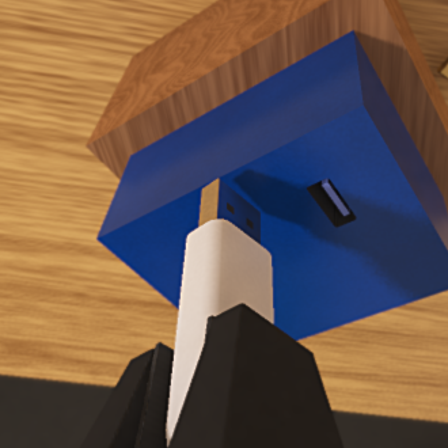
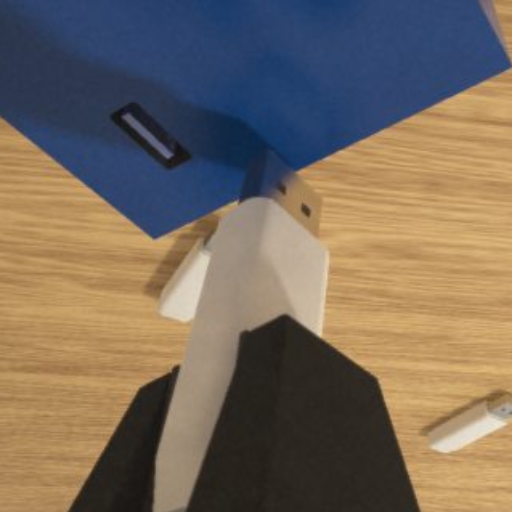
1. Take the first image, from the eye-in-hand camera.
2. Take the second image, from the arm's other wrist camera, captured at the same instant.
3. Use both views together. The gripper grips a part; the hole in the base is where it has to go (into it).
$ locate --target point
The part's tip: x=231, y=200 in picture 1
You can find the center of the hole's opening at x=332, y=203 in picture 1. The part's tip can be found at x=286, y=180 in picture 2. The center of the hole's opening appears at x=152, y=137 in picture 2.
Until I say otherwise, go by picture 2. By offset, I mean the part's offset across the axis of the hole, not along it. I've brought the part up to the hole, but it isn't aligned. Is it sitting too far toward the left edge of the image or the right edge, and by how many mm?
The right edge, 20 mm

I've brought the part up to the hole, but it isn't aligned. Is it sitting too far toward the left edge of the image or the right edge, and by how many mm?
The right edge, 20 mm
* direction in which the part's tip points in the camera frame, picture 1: [-0.05, -0.73, 0.68]
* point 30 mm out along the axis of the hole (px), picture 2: x=110, y=301
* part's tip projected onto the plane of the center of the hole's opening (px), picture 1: x=234, y=184

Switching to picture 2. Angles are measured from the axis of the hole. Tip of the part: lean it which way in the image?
Left

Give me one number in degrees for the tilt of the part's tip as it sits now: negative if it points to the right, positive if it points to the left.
-5.1°
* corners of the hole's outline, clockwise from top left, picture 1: x=305, y=187, x=328, y=177, x=357, y=219, x=335, y=228
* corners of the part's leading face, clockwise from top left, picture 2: x=247, y=161, x=270, y=146, x=323, y=198, x=301, y=211
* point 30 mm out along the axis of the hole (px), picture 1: x=337, y=322
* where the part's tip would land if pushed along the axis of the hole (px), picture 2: x=287, y=158
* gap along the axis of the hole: 5 mm
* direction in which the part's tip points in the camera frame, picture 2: [0.06, -0.69, 0.72]

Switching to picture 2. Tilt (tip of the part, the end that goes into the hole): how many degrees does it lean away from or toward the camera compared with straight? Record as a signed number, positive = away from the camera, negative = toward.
2.4°

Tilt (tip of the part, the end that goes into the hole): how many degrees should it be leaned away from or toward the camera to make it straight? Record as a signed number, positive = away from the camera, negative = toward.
-2.4°
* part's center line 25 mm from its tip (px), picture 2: x=262, y=311

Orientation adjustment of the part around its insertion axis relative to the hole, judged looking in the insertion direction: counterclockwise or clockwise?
clockwise
